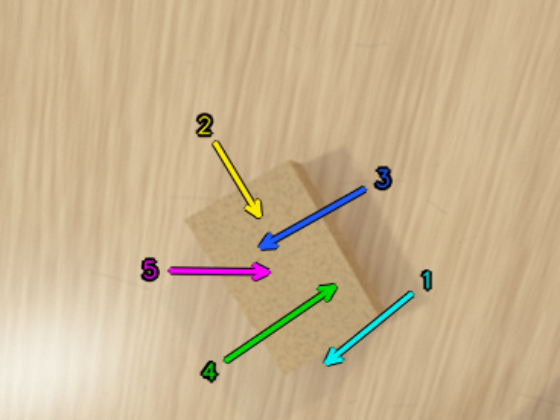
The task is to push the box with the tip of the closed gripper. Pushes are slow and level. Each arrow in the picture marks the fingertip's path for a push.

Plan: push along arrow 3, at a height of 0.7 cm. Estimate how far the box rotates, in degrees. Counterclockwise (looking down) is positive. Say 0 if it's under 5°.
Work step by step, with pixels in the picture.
The push goes from (363, 189) to (262, 246).
In the picture, it goes mostly left.
The center of mass is at (293, 270).
The push's line passes above the center of mass.
Pushing left, above the center of mass, turns it counterclockwise.
Answer: 40
